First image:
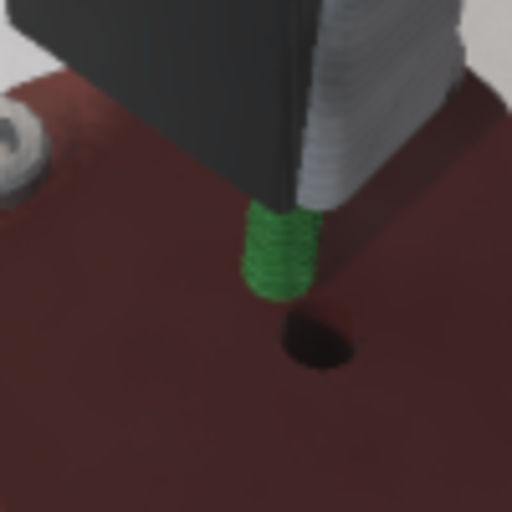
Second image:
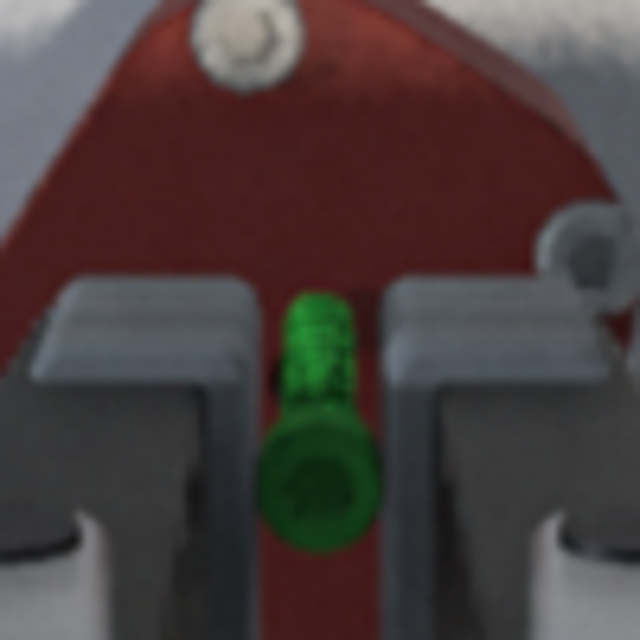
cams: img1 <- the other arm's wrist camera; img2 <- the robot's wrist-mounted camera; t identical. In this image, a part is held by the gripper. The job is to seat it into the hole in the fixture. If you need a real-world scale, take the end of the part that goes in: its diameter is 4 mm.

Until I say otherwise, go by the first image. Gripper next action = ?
Move the part 2.7 mm to the right and 2.7 mm toward the viewer. Then slide it straight in.
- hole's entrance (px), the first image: (320, 334)
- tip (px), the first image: (278, 272)
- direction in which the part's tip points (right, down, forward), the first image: [-0.06, 0.43, 0.90]
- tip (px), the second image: (319, 325)
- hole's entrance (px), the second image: (306, 382)
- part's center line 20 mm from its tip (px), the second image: (319, 414)
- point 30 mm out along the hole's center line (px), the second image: (303, 537)
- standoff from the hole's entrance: 1.3 mm
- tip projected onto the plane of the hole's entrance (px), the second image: (319, 319)
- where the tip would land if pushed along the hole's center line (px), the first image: (277, 286)
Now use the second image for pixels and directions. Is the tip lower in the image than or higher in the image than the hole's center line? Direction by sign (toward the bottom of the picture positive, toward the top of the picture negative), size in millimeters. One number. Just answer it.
-3.7
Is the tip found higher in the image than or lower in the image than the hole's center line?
higher
